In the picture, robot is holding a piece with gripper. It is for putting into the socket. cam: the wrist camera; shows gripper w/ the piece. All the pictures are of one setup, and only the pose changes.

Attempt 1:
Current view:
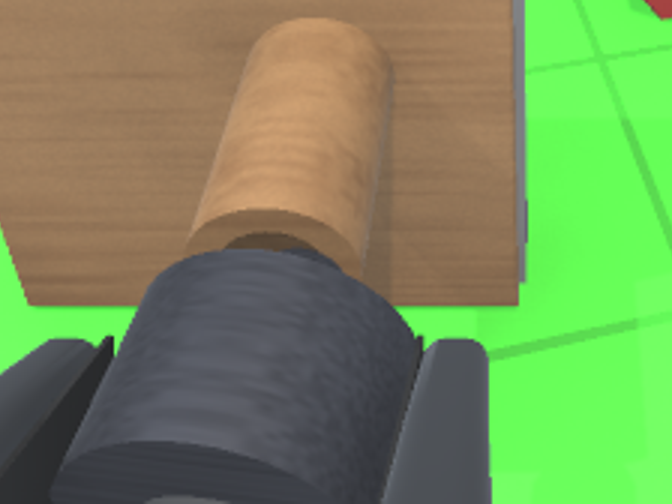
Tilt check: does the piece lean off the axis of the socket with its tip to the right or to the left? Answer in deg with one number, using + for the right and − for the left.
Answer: 7

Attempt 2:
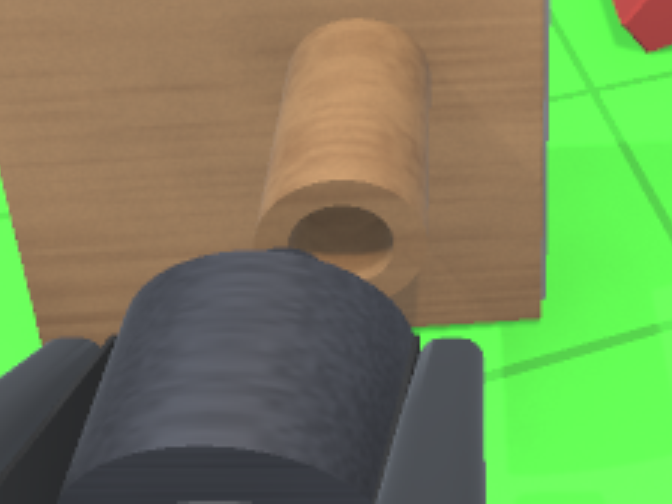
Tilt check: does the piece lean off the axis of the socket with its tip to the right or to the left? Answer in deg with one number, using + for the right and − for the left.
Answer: 4
